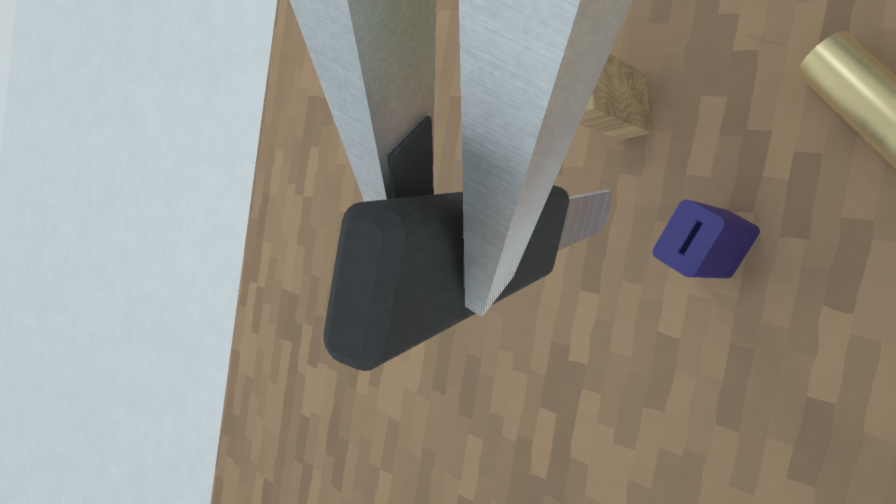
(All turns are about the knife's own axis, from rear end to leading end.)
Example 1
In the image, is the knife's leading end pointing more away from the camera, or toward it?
Away
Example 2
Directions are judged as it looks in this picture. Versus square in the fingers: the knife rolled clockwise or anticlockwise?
Anticlockwise
